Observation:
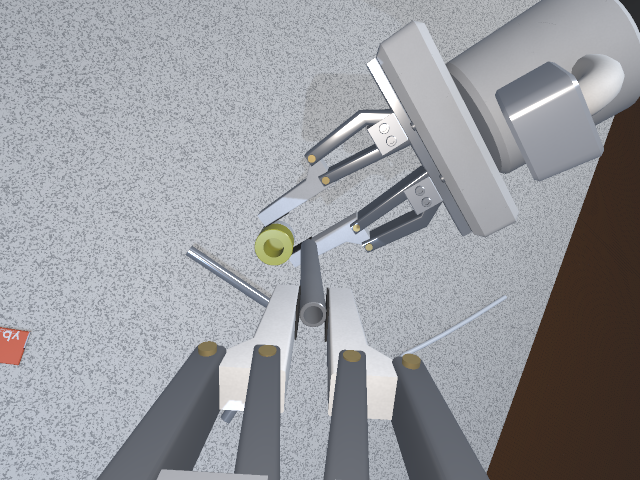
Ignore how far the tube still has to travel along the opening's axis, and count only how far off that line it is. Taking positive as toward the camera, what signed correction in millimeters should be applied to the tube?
-8.4 mm
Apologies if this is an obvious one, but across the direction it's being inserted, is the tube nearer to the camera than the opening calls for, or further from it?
nearer
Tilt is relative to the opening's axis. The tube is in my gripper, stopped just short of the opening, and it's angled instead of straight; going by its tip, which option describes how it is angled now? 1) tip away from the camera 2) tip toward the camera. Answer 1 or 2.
1
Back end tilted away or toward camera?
toward
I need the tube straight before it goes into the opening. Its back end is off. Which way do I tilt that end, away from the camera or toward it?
Away from the camera.
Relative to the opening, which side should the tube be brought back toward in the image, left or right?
Left
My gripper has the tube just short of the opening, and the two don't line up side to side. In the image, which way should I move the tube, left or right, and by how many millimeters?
Left, 20.6 mm
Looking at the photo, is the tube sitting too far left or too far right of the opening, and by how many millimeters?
Too far right, 20.6 mm
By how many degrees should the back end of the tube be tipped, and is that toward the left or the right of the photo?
2°, toward the left.
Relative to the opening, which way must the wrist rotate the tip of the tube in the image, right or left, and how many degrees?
Right, 2 degrees
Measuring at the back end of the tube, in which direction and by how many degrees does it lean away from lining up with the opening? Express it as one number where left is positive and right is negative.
-2°
